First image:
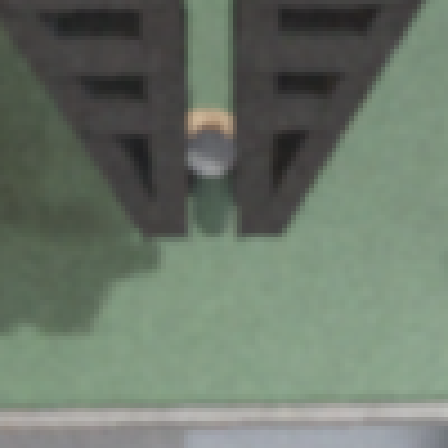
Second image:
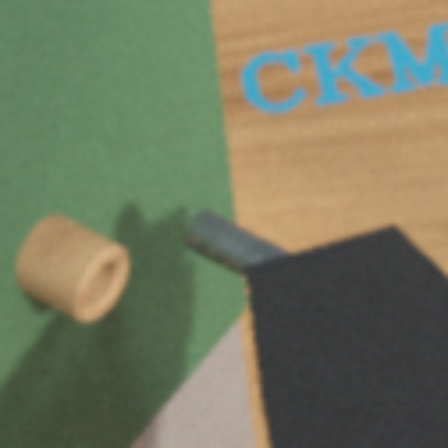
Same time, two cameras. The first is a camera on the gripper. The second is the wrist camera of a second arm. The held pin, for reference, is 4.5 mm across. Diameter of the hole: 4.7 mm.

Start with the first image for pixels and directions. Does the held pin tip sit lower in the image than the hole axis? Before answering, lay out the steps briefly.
Tip at (212, 219), hole at (206, 141)
Gap along the axis ≈ 4.1 mm
Pushed straight in, it lands at (212, 226)
Its miss has a component of 85.0 px down in the image
Scale that way ≈ 8.14 px/mm
Offset = 85.0 / 8.14 = 10.4 mm
Answer: Yes

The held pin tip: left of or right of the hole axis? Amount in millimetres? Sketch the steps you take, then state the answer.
Tip at (212, 219), hole at (206, 141)
Gap along the axis ≈ 4.1 mm
Pushed straight in, it lands at (212, 226)
Its miss has a component of 6.1 px right
Scale that way ≈ 8.32 px/mm
Offset = 6.1 / 8.32 = 0.7 mm
Answer: 0.7 mm right

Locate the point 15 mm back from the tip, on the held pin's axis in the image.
(212, 186)

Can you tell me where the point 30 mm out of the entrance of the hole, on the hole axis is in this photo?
(204, 51)

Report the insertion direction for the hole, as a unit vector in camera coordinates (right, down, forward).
[-0.01, 0.11, 0.99]

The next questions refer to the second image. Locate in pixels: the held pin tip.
(198, 229)

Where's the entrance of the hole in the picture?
(104, 285)

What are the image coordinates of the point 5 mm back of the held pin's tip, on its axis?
(238, 249)

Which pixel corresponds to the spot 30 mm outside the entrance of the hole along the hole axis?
(355, 419)

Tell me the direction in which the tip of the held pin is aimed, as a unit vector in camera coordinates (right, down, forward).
[-0.83, -0.39, 0.41]

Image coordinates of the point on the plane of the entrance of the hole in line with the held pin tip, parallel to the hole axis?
(166, 213)
